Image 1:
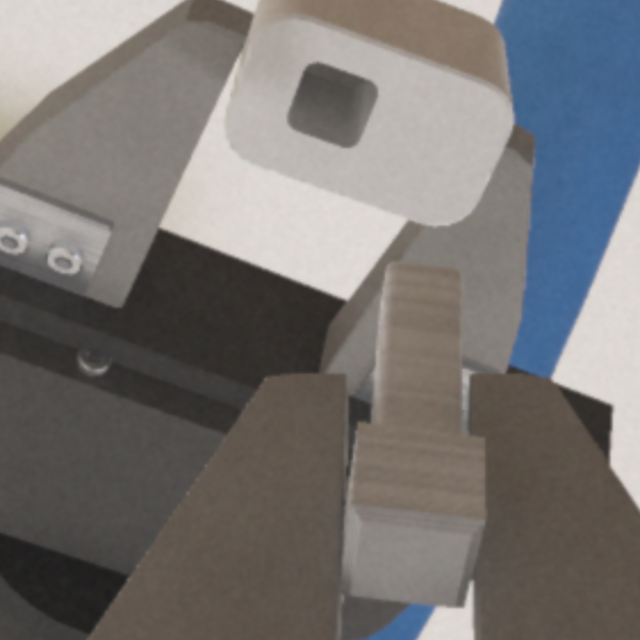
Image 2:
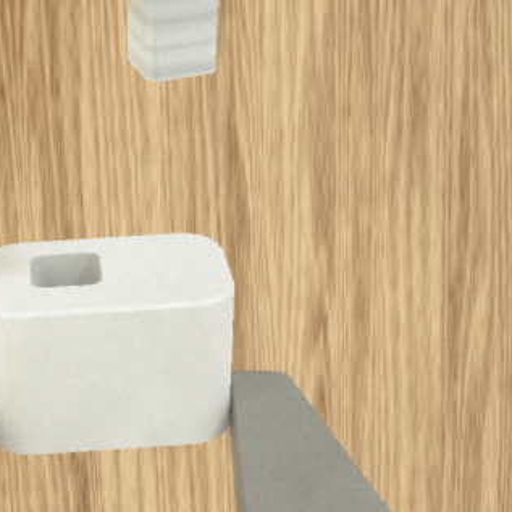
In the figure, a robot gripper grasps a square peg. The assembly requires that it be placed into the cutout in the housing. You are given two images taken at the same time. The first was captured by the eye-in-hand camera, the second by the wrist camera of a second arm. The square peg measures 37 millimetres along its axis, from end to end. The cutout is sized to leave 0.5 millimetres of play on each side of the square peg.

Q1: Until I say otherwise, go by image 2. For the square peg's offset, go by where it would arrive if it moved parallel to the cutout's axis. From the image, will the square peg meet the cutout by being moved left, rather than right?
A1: Yes

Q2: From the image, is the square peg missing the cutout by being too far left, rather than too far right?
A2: No

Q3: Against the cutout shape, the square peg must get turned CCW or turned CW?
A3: CW

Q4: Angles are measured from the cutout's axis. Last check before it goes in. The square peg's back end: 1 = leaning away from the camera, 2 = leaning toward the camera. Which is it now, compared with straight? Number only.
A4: 2

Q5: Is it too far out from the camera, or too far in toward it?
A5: Too far in toward the camera, 4.1 mm.

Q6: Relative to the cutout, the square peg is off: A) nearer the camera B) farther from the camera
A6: A

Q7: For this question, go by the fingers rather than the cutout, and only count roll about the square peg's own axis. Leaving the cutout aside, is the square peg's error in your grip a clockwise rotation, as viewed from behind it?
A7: Yes

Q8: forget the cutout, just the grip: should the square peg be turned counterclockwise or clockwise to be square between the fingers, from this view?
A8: counterclockwise

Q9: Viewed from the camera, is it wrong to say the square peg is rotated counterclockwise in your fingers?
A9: Yes
